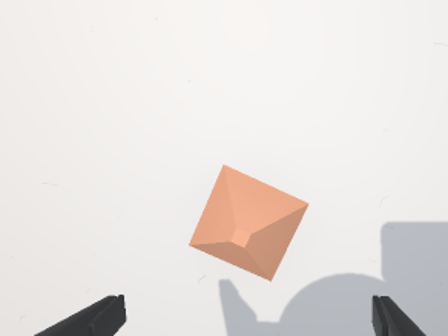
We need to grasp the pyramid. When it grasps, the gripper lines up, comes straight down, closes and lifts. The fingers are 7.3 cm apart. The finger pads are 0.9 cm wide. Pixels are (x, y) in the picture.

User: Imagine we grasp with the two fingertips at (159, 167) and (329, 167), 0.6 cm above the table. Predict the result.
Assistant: The fingers miss it, and close on air.
